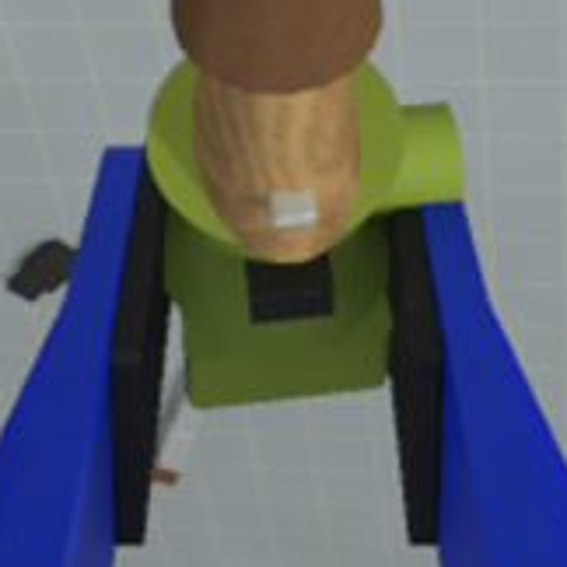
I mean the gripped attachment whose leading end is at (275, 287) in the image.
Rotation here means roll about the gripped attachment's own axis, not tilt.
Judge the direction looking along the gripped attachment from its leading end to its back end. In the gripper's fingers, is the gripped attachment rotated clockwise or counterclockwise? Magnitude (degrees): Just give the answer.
clockwise, 7°
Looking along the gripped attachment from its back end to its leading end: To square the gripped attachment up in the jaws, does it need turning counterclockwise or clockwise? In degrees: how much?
clockwise, 7°
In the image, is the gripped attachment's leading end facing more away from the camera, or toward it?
away
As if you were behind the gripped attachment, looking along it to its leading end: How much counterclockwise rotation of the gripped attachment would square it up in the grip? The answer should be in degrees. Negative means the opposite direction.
-7
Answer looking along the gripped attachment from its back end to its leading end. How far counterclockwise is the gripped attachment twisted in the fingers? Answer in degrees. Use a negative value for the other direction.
7
